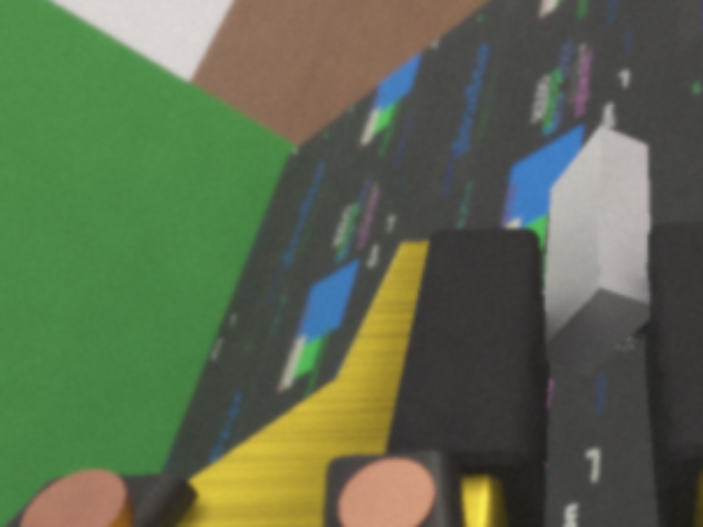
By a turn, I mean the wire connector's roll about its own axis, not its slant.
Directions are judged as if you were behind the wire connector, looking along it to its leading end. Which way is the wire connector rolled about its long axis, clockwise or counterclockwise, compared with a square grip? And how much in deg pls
30° clockwise

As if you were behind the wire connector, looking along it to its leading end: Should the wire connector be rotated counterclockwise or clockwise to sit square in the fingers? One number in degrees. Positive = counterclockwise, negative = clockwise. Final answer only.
30
